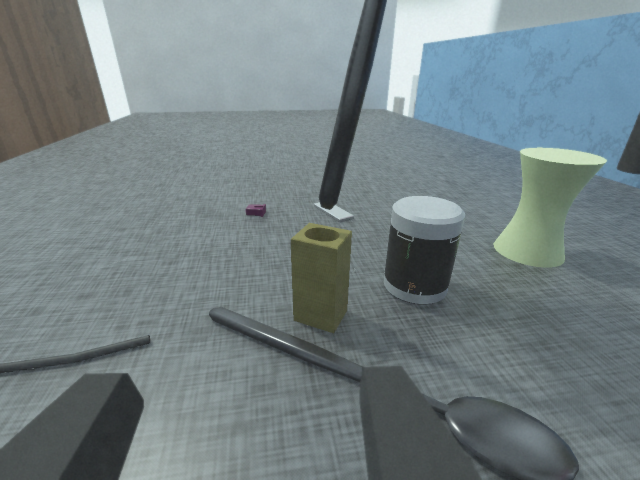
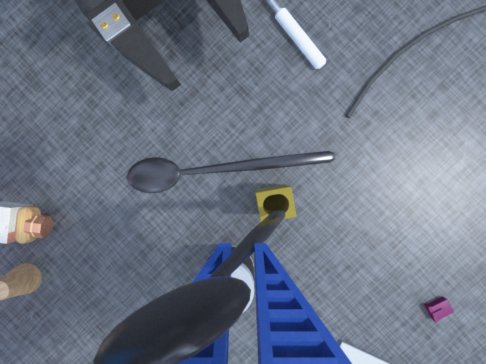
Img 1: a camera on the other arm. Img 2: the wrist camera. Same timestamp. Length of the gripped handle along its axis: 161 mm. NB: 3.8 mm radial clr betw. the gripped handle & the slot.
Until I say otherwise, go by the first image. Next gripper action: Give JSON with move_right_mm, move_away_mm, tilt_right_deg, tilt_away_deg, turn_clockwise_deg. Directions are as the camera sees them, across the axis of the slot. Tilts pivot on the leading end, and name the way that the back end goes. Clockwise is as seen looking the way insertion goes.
{"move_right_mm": -1.8, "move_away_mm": -4.4, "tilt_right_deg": -11, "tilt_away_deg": 5, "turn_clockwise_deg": 3}

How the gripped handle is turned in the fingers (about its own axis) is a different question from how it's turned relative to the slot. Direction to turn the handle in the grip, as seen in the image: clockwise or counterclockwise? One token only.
clockwise

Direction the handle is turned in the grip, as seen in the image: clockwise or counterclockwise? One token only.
counterclockwise

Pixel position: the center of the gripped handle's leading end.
(326, 207)

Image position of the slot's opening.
(321, 234)

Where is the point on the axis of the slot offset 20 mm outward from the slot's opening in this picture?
(322, 193)

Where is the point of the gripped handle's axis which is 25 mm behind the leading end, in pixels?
(338, 155)

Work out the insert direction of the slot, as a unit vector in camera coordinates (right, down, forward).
[0.00, 0.88, 0.47]

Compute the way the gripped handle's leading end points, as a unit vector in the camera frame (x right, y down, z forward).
[-0.19, 0.82, 0.54]

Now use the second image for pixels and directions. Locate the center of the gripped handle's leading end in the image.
(278, 214)

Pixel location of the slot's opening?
(276, 204)

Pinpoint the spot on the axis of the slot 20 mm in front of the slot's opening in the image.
(278, 208)

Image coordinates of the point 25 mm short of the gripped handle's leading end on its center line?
(272, 221)

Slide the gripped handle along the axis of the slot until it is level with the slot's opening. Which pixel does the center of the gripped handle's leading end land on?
(277, 212)

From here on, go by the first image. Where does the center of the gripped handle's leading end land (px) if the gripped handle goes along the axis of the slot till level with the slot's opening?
(325, 230)
